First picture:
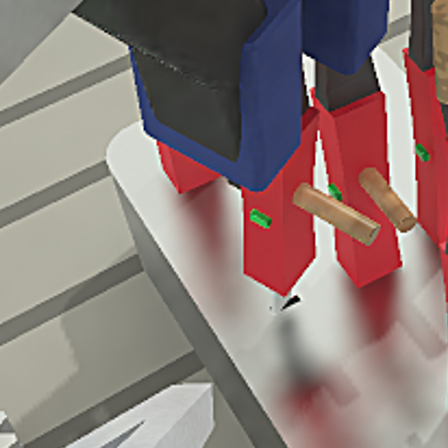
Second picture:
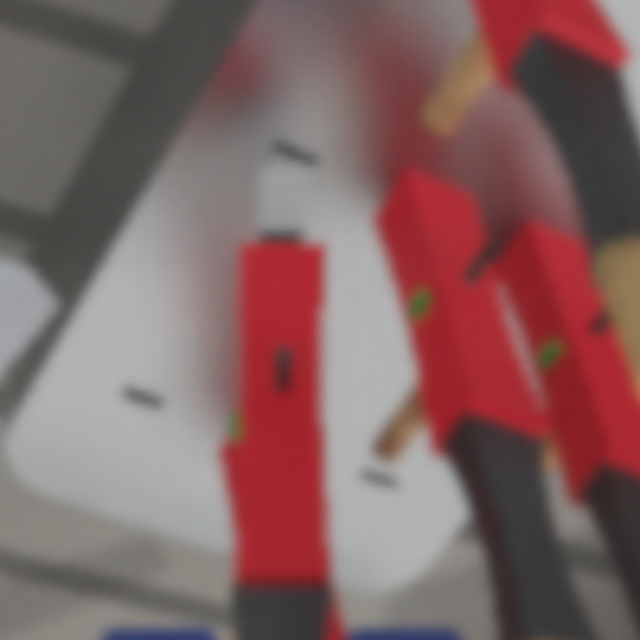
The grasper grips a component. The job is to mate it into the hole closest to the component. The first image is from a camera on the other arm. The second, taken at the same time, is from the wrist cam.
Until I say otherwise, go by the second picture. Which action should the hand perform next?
Swing the component's rear end 8° right and 11° to the near side, pivoting on its tip. Roll it 28° clockwise, as seen from its rear end. Shift the component 1 mm right. Then slide it straight in.
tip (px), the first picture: (281, 305)
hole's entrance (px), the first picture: (285, 303)
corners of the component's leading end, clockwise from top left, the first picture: (286, 293), (291, 296), (275, 317), (271, 314)
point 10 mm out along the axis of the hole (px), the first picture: (274, 254)
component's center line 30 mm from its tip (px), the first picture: (278, 181)
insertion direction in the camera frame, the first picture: [0.00, 0.65, 0.76]
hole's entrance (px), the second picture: (295, 155)
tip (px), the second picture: (282, 170)
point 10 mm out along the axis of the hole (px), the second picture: (309, 222)
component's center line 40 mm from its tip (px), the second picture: (282, 579)
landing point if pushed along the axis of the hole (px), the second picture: (280, 160)
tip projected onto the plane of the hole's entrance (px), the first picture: (282, 312)
